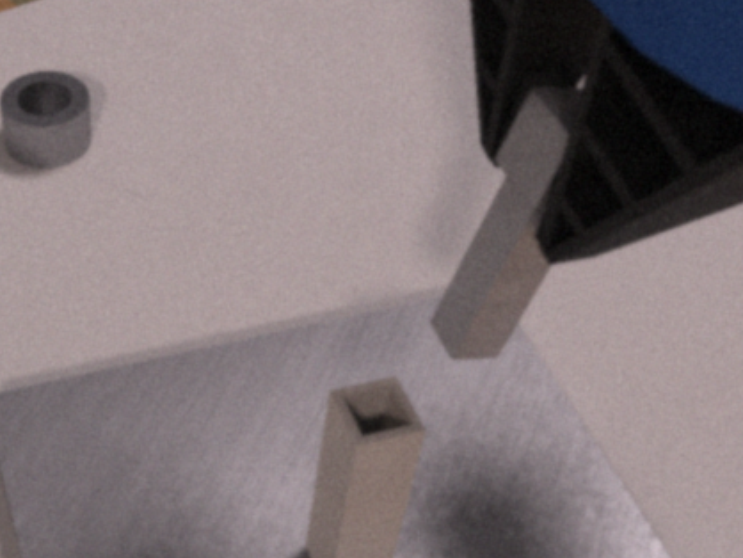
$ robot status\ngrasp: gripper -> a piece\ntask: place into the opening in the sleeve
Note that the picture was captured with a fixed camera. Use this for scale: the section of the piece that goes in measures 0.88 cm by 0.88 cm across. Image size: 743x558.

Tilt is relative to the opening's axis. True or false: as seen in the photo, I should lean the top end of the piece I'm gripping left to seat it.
True
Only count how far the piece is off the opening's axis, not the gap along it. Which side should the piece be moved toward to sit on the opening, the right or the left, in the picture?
left
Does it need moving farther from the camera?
No.
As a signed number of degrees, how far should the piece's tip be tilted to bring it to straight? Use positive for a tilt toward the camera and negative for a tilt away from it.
-8.9°
